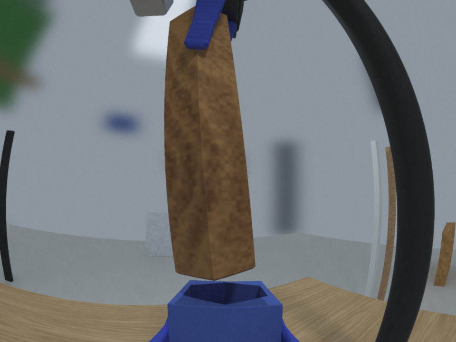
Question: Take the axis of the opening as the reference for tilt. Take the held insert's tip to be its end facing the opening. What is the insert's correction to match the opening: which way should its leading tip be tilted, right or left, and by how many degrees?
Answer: Left, 6 degrees

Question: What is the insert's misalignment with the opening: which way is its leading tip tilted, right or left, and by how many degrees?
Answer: Right, 6 degrees

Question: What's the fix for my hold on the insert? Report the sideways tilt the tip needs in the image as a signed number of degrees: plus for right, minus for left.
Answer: -6°

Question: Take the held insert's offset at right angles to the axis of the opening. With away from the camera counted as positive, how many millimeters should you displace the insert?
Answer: 7 mm

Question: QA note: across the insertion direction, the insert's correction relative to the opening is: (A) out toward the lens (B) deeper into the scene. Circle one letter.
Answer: B

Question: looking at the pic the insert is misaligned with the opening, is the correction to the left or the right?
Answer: to the right

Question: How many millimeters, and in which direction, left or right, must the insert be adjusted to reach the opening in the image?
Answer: 5 mm, right

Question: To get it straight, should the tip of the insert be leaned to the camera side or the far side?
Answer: Lean it 12° to the camera side.

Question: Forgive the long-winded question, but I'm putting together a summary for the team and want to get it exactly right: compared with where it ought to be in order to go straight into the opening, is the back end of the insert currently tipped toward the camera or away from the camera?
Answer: Toward

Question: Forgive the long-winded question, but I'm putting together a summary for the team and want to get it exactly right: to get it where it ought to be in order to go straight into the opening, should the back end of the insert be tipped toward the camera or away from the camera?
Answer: Away
